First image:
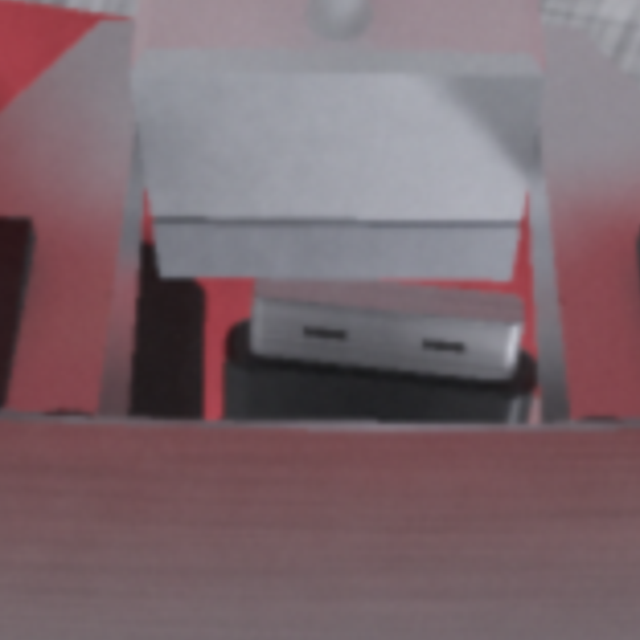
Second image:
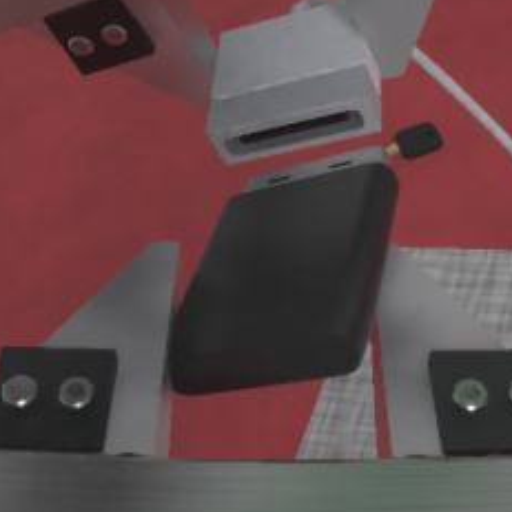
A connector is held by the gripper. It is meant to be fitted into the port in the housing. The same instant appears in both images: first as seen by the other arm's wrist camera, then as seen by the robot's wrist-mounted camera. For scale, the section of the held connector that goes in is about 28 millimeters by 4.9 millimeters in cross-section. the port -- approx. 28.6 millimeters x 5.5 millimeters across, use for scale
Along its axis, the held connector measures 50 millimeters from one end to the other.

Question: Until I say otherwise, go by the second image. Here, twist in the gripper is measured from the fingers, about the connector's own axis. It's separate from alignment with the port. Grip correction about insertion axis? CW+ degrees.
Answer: +24.9°
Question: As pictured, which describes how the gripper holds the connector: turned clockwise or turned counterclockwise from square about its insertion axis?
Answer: It's held turned counterclockwise from square.
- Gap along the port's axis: 11.1 mm
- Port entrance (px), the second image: (292, 133)
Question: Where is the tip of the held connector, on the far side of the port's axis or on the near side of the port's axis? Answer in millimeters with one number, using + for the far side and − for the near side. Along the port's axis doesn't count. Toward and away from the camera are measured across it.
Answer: -1.9
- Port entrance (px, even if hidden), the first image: (336, 236)
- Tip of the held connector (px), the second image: (318, 170)
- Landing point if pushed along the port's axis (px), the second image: (319, 127)
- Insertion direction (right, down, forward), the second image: [0.06, -0.81, 0.58]
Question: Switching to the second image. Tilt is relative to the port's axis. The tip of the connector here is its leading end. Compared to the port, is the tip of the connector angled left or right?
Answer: Right.
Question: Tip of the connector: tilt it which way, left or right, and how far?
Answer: 9.7° to the left
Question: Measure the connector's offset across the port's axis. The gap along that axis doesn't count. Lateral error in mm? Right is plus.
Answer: 5.2 mm
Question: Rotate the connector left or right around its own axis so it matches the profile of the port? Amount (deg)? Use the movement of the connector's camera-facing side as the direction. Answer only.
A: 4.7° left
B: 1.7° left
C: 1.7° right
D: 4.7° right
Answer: D
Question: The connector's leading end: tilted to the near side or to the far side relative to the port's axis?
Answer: Far side
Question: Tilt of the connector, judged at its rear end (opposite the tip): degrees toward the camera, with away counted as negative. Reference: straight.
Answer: 14.4°
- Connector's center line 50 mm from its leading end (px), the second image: (254, 365)
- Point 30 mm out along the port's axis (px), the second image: (285, 258)
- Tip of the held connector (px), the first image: (389, 295)
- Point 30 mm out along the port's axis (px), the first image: (334, 382)
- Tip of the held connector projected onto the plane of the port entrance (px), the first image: (393, 236)
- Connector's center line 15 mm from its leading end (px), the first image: (376, 397)
